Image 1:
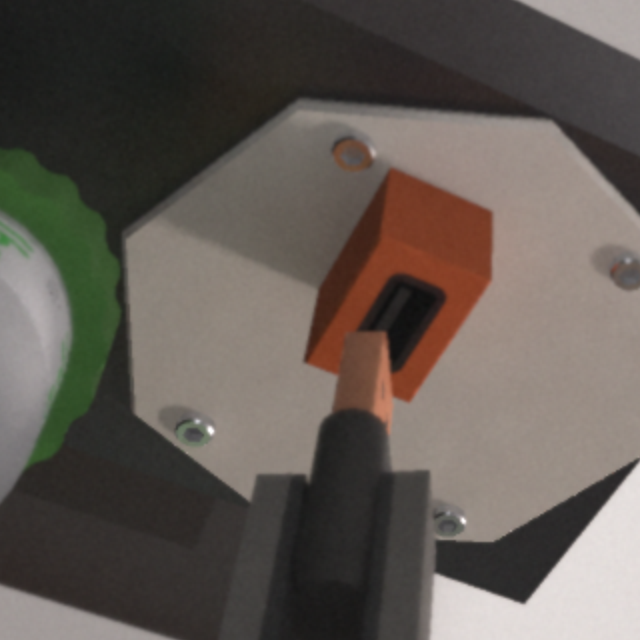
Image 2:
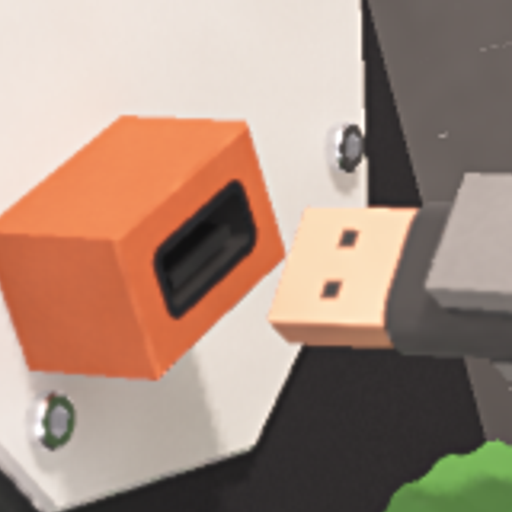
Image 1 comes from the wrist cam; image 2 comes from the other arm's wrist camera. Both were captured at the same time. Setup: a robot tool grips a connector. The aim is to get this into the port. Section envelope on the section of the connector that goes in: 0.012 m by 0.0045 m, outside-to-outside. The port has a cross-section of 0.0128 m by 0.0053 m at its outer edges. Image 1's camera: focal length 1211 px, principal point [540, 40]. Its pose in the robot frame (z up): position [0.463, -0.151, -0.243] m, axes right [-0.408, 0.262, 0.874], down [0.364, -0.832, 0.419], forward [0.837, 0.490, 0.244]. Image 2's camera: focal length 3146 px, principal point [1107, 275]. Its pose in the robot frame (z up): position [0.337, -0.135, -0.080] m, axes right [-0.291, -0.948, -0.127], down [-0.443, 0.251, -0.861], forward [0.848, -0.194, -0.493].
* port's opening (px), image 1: [395, 324]
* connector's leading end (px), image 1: [369, 369]
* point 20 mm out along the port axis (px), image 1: [380, 451]
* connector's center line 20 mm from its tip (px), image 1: [347, 517]
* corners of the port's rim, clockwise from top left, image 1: [398, 279], [439, 295], [392, 367], [352, 352]
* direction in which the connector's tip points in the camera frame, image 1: [-0.01, -0.50, 0.87]
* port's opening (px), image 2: [206, 248]
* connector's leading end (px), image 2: [296, 275]
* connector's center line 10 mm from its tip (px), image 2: [393, 278]
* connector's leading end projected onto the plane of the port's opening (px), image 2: [213, 270]
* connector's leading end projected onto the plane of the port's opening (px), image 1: [377, 317]
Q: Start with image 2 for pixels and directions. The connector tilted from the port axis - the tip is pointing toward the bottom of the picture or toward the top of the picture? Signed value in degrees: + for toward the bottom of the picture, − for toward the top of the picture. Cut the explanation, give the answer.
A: 2
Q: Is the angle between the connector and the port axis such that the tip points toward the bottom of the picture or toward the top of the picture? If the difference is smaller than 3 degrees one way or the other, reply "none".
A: none
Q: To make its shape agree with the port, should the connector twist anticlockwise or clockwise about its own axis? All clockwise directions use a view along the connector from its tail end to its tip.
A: clockwise
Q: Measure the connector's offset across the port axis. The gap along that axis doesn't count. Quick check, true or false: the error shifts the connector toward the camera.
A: False
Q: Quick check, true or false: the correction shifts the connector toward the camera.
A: True
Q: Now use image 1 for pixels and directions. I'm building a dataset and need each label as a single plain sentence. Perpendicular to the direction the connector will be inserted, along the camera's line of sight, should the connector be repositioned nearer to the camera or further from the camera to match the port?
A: It should be repositioned further from the camera.
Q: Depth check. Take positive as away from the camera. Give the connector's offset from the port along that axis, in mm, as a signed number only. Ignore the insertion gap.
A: -0.7
